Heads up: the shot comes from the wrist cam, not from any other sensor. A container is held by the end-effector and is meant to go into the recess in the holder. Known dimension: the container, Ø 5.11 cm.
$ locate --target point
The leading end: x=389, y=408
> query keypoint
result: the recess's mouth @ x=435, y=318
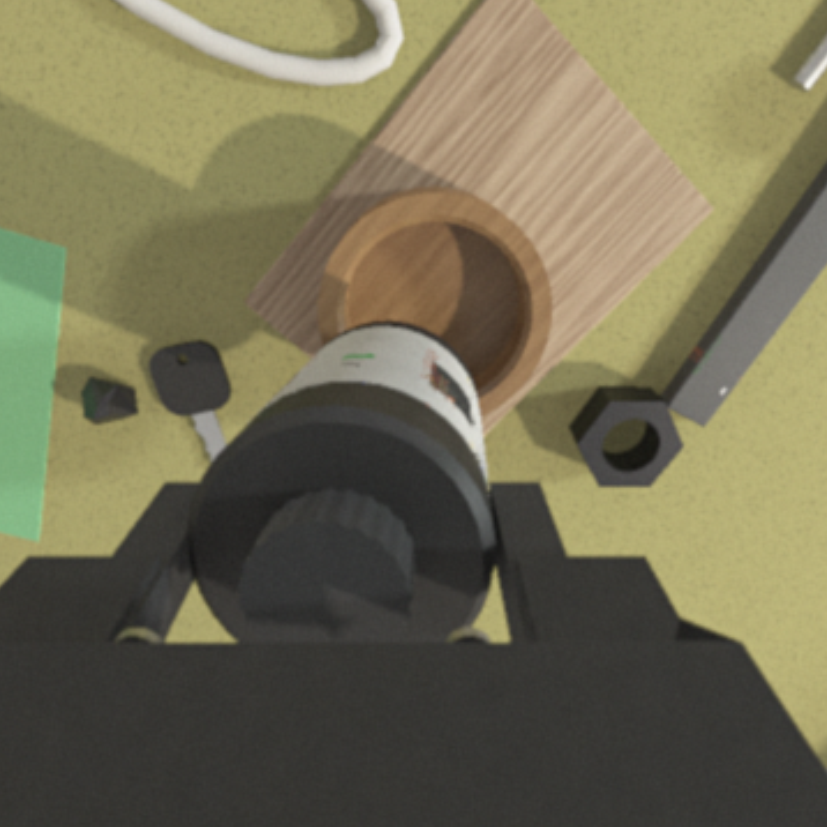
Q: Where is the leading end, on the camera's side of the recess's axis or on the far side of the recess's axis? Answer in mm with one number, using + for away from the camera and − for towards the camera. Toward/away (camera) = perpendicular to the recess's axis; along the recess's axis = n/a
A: 23.3

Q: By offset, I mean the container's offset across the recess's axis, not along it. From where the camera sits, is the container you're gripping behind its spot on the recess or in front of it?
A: Behind

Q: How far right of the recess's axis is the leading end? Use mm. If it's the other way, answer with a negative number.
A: -13.3

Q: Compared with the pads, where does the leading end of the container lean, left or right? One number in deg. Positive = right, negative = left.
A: 3

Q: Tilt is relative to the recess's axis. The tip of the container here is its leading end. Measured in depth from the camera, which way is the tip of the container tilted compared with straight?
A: Away from the camera

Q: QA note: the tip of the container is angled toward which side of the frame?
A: Right

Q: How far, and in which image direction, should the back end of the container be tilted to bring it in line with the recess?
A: 3° to the right

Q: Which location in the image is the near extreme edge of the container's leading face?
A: x=389, y=326

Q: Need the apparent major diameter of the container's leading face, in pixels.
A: 162 px

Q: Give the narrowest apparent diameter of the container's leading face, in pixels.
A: 155 px

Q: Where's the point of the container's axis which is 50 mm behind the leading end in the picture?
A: x=369, y=467

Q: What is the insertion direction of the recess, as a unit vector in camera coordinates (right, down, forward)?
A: [-0.01, -0.42, 0.91]

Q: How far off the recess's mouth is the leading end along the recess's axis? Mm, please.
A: Can't tell exactly when looking along the axis: roughly 5 to 27 mm. A look from the side would help.

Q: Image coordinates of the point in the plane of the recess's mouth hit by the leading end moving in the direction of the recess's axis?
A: x=390, y=393
